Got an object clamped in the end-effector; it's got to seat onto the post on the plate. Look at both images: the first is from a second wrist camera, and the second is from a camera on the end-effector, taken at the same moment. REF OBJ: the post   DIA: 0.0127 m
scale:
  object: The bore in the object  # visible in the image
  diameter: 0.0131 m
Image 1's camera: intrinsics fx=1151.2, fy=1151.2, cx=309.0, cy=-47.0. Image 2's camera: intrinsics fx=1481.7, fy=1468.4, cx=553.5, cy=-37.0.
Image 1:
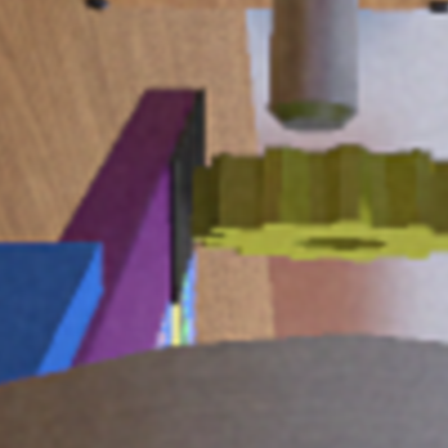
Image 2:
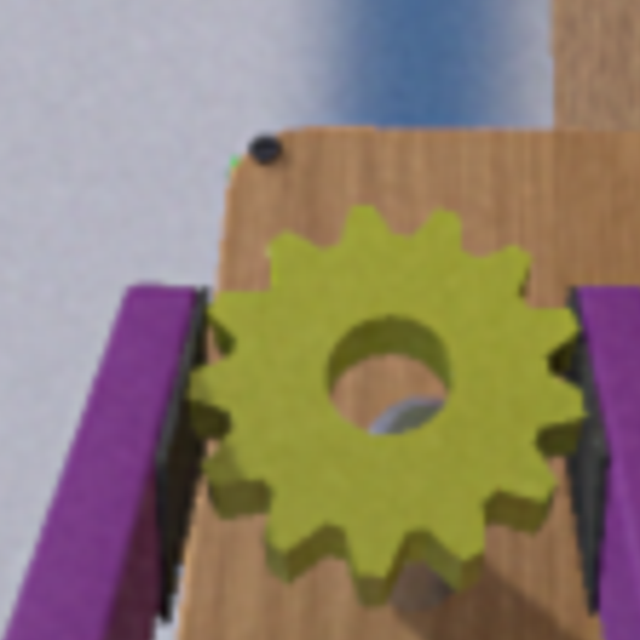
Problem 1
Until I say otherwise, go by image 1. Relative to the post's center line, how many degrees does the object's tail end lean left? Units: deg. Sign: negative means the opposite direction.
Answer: 0
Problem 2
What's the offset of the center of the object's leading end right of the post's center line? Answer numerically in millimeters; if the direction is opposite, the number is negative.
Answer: 3.9
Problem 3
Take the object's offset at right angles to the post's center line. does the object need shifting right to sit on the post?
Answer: no
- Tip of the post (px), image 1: [312, 125]
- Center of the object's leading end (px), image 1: [339, 173]
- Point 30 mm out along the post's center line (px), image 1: [308, 353]
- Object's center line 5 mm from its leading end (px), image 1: [339, 210]
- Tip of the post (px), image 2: [423, 442]
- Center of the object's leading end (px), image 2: [388, 411]
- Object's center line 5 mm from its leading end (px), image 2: [389, 392]
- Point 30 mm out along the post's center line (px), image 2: [432, 316]
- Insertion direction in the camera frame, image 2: [-0.10, 0.65, 0.76]
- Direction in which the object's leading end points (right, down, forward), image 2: [-0.10, 0.65, 0.76]
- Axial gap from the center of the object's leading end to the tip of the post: 6.5 mm
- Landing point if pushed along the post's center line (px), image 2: [388, 436]
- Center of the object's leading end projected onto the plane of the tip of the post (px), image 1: [340, 127]
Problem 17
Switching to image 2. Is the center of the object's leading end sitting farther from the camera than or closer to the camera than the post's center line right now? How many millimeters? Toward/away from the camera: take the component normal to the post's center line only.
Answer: Farther, 0.7 mm
